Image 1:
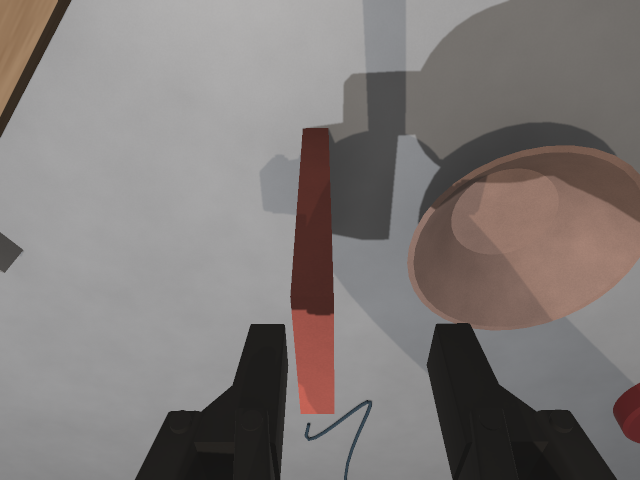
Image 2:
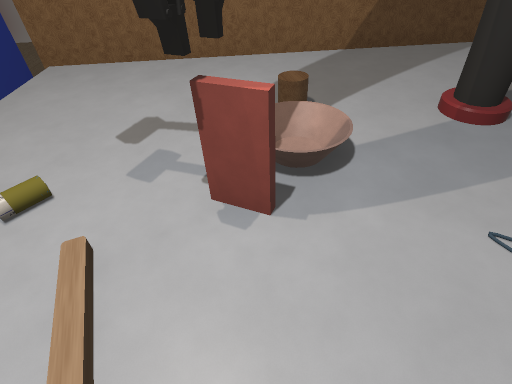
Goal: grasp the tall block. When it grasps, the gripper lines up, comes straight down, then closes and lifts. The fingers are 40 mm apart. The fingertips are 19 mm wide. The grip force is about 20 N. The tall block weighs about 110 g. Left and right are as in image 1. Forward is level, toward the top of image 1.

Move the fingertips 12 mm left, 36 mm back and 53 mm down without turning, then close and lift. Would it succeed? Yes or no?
Yes

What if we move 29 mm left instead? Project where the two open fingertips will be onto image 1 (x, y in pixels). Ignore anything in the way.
(182, 346) and (326, 345)

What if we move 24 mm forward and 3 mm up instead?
(281, 292) and (448, 291)

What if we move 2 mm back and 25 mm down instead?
(291, 290) and (415, 289)

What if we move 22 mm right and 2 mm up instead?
(365, 351) and (511, 351)
